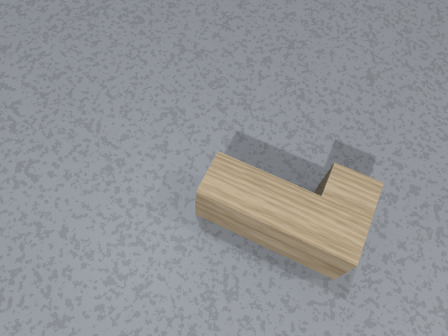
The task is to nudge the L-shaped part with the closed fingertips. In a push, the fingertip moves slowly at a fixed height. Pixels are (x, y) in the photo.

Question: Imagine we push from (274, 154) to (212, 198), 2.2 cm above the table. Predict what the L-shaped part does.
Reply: It slides, and turns counterclockwise by about 25° (seen from above).

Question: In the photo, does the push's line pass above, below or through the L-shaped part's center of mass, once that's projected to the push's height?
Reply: Above it

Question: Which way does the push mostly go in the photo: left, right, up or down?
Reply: left
